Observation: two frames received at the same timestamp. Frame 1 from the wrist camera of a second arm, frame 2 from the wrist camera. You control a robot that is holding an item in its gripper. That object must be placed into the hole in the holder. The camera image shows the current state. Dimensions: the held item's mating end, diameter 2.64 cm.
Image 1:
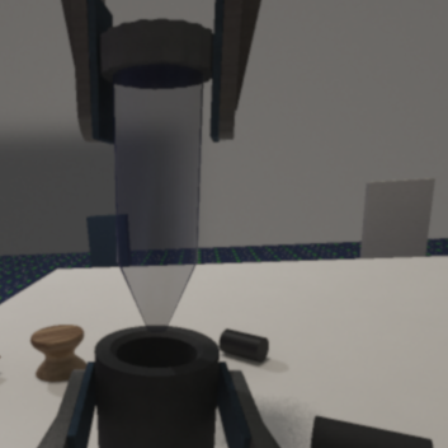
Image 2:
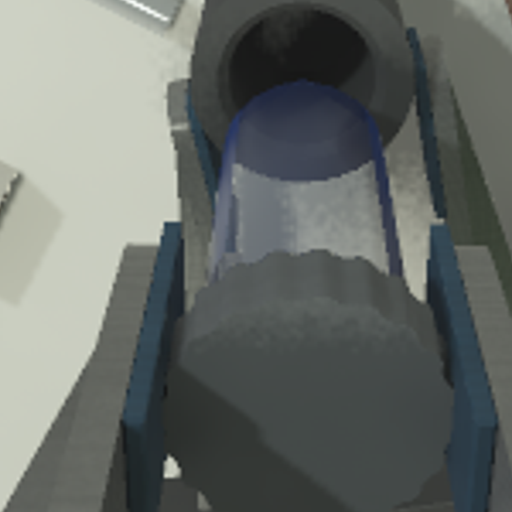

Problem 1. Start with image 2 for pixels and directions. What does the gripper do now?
It's lined up and straight, so slide it straight in.
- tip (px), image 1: [156, 328]
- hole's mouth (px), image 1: [156, 346]
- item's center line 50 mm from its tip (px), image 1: [157, 177]
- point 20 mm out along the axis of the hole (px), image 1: [157, 291]
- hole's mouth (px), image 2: [302, 82]
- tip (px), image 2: [302, 96]
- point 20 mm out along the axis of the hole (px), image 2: [302, 128]
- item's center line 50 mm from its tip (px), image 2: [304, 241]
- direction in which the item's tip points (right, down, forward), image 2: [-0.01, -0.39, 0.92]
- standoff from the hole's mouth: 6.6 mm
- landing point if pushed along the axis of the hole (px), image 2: [302, 82]
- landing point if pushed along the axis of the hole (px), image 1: [156, 346]
